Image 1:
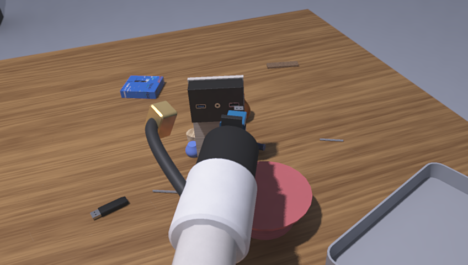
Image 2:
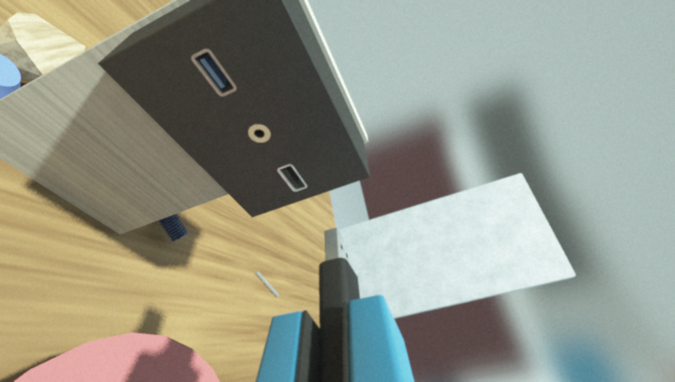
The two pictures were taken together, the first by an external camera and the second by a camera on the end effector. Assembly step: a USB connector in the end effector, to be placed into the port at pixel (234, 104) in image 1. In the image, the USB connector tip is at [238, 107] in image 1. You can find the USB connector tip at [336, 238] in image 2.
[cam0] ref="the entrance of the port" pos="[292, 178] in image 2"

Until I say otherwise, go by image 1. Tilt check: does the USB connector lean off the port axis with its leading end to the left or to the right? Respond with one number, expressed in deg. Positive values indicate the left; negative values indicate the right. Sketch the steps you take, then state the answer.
Leading end at [238, 107]
10 mm back along its center line: [238, 111]
If it were straight, that would be at [238, 111]
The difference has a component of 0.0 px to the right
At about 0.76 px/mm, that's 0.0 / 0.76 = 0.0 mm
Its tail end leans asin(0.0 / 10) = 0° that way
Answer: 0
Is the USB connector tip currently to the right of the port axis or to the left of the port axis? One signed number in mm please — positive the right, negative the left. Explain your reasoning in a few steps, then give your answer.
Leading end at [238, 107], port at [234, 104]
Gap along the axis ≈ 30.2 mm
Pushed straight in, it lands at [238, 95]
Its miss has a component of 4.3 px to the right
Scale that way ≈ 0.71 px/mm
Offset = 4.3 / 0.71 = 6.1 mm
Answer: 6.1
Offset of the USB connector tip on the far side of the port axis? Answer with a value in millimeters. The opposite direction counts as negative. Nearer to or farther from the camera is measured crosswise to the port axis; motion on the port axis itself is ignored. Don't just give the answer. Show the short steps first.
Image 1: leading end at [238, 107], port at [234, 104]
Image 2: leading end at [336, 238], port at [292, 178]
Let g be the gap along the axis, d the offset away from image 1's camera, and s the offset to the right in image 1
s ≈ 6.1 mm
In image 1 it looks 3.8 mm out along the axis: 0.54 g + 0.84 d - 0.01 s = 3.8
In image 2 it looks 15.8 mm across the axis (right is positive): -0.86 d + 0.51 s = 15.8
Solving: g = 30.1 mm, d = -14.8 mm
Answer: -14.8
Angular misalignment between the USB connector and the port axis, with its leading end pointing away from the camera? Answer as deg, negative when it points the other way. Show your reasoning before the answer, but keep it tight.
Leading end at [238, 107]
10 mm back along its center line: [238, 111]
If it were straight, that would be at [238, 111]
The difference has a component of 0.0 px nearer to the camera
At about 0.63 px/mm, that's 0.0 / 0.63 = 0.0 mm
Its tail end leans asin(0.0 / 10) = 0° that way
Answer: 0
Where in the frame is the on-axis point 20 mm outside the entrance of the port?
[234, 112]
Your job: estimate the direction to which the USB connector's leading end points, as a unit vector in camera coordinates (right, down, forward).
[-0.01, -0.59, 0.81]
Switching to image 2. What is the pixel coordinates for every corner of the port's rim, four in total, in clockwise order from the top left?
[278, 169], [290, 165], [305, 186], [294, 190]
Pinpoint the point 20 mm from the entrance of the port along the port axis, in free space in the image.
[290, 216]
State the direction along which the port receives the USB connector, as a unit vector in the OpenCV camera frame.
[-0.06, -0.71, 0.71]
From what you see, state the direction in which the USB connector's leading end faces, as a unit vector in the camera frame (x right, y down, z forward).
[-0.06, -0.71, 0.71]
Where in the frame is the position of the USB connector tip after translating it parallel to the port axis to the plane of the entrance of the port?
[332, 177]
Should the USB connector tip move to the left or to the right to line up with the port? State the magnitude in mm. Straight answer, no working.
Left, 16.0 mm
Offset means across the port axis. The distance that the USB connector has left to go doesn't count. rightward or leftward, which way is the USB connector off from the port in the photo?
rightward
